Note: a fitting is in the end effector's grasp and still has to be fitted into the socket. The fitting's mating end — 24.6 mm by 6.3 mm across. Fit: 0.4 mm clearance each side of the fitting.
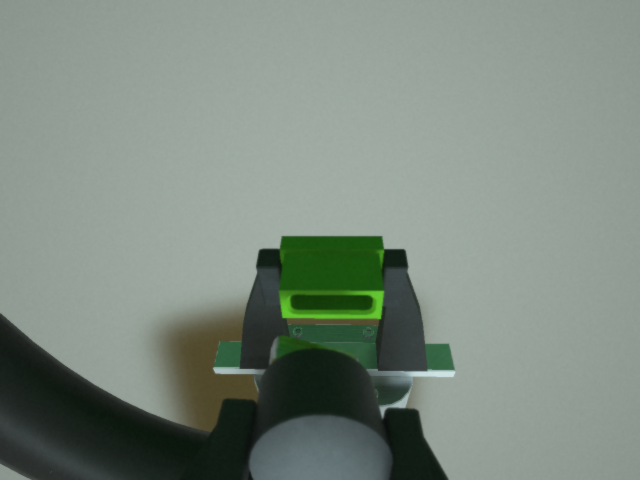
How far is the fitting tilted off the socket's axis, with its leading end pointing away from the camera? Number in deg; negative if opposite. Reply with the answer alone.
19
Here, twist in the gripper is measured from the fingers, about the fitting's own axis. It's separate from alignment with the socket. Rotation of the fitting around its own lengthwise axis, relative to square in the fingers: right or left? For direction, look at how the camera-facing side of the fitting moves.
Right
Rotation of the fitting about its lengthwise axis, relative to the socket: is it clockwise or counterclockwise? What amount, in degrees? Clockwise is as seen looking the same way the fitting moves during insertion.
Clockwise, 21 degrees
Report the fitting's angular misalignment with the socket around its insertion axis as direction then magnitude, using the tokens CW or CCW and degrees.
CW 21
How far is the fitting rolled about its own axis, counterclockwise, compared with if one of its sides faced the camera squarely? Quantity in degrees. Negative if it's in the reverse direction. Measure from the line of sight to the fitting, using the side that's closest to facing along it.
-22
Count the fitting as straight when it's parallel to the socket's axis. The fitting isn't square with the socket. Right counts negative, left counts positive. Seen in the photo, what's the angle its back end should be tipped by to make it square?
4°
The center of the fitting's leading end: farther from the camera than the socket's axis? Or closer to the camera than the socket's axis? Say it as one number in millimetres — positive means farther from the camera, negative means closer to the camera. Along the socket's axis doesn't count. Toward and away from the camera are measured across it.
3.3
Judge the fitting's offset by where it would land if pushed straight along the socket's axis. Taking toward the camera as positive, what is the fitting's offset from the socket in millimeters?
-3.3 mm
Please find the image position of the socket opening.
(331, 304)
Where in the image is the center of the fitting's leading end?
(314, 352)
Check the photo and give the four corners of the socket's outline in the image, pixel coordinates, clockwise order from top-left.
(289, 296), (373, 297), (372, 312), (290, 312)
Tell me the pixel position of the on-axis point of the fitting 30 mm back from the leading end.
(320, 440)
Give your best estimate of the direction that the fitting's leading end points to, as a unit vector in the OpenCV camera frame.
[-0.05, -0.35, 0.93]
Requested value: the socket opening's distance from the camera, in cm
12.3 cm
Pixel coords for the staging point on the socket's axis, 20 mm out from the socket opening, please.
(330, 362)
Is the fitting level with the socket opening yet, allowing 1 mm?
No
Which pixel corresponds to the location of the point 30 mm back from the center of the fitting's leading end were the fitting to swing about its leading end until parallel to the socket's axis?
(309, 467)
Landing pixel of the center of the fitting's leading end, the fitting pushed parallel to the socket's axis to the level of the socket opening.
(316, 311)
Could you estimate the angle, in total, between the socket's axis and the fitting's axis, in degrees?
20 degrees
